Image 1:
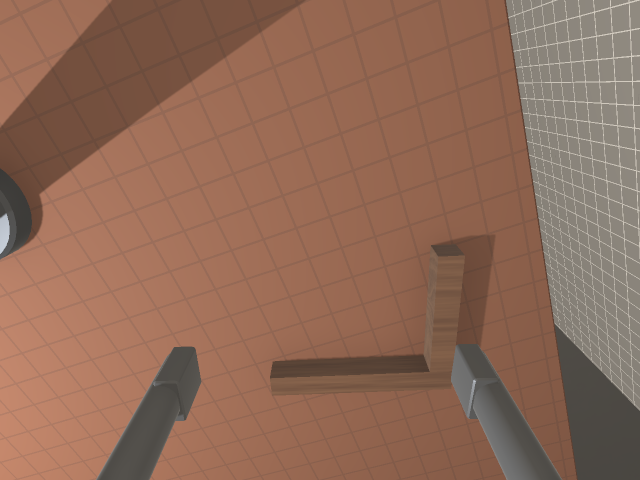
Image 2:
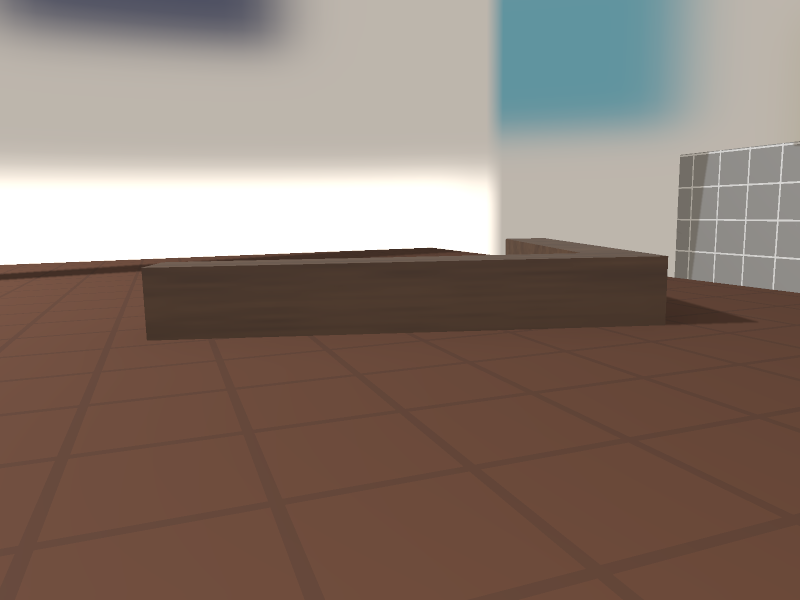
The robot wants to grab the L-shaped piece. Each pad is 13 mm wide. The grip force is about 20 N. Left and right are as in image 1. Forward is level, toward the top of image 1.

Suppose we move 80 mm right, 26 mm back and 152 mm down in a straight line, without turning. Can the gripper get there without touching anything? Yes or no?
Yes
